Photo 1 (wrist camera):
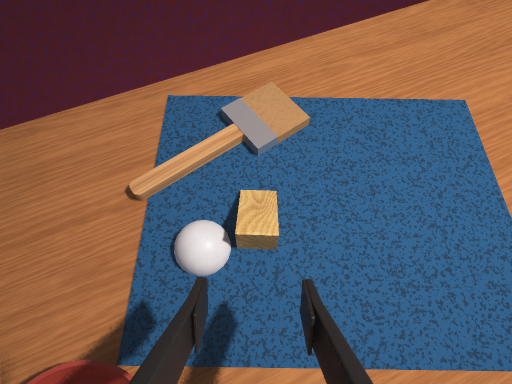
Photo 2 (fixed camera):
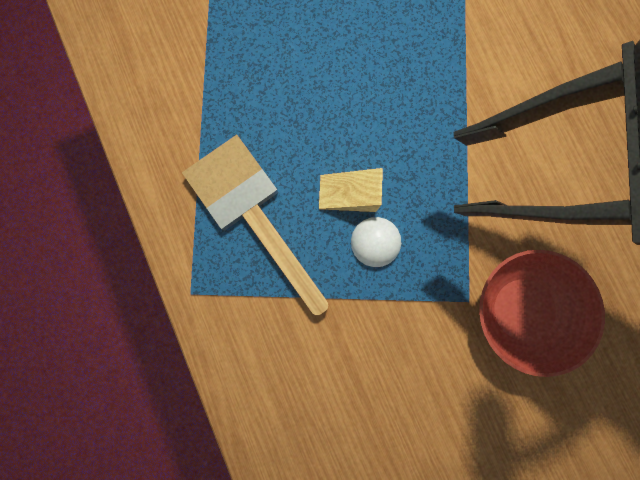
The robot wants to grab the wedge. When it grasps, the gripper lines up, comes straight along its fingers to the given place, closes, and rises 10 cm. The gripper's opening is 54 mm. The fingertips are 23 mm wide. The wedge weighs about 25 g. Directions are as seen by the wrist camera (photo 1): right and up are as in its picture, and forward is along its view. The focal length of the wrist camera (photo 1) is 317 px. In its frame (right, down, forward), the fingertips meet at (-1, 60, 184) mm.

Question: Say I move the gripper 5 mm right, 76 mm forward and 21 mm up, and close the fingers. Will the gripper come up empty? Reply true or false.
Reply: false

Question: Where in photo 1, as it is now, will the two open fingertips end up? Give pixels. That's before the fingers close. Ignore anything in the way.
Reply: (227, 238) and (293, 239)

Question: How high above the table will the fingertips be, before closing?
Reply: 30 mm

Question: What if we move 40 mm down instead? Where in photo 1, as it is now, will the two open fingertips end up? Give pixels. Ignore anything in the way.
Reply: (207, 363) and (300, 365)

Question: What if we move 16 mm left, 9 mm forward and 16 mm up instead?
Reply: (183, 262) and (272, 264)

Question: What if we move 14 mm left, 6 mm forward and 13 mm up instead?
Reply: (186, 268) and (276, 270)

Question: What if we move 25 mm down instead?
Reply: (207, 336) and (300, 338)
